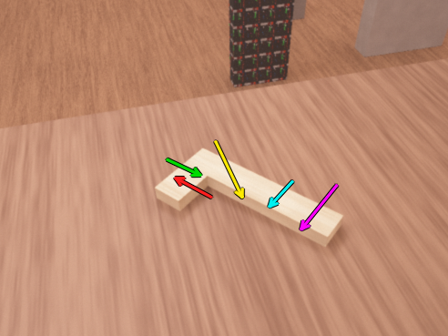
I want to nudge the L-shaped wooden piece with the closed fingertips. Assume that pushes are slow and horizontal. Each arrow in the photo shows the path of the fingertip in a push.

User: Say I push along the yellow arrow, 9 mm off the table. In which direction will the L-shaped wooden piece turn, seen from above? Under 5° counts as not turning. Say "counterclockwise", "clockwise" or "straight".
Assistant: counterclockwise
